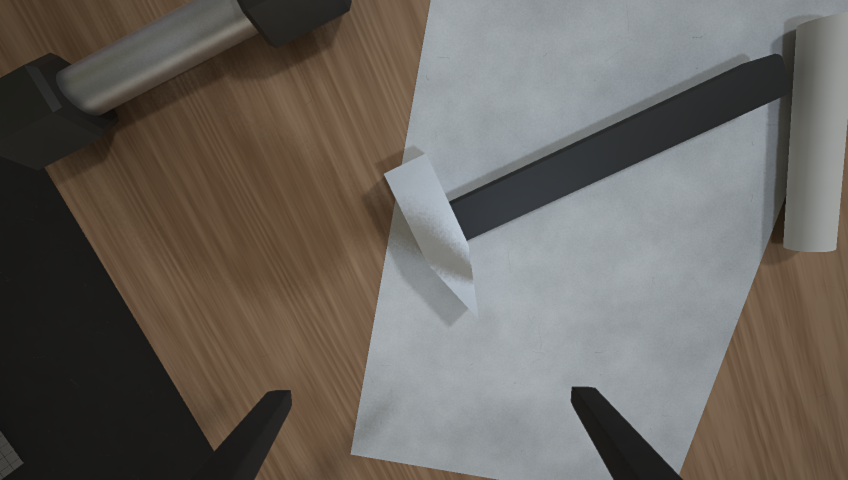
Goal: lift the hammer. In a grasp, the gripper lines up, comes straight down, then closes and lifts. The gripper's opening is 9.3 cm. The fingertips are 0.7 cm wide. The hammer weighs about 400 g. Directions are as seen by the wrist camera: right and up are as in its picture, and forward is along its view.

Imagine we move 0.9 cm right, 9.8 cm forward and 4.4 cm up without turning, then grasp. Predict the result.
It's held firmly, and lifts cleanly.

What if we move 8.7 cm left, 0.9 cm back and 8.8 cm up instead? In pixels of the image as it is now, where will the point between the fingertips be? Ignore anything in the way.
(151, 123)

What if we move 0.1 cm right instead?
(432, 395)

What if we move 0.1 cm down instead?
(430, 398)

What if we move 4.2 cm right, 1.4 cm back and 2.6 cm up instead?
(572, 327)
